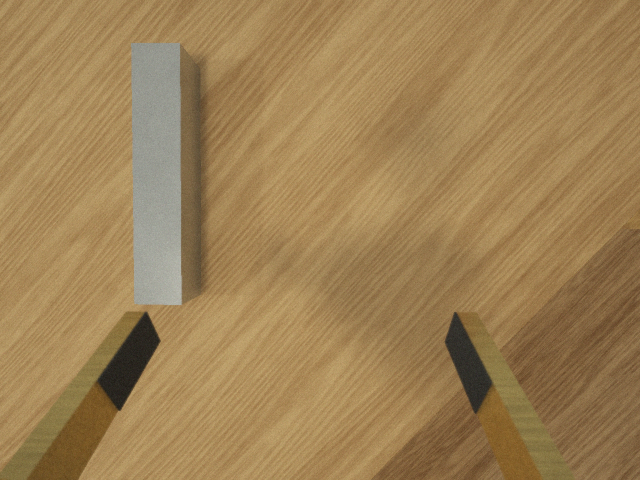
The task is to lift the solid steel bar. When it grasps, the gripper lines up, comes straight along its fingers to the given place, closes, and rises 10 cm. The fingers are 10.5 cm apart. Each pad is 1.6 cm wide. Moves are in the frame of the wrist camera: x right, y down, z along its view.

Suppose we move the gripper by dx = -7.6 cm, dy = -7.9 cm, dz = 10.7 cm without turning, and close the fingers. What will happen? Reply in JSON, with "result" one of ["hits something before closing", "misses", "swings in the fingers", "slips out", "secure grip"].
{"result": "secure grip"}
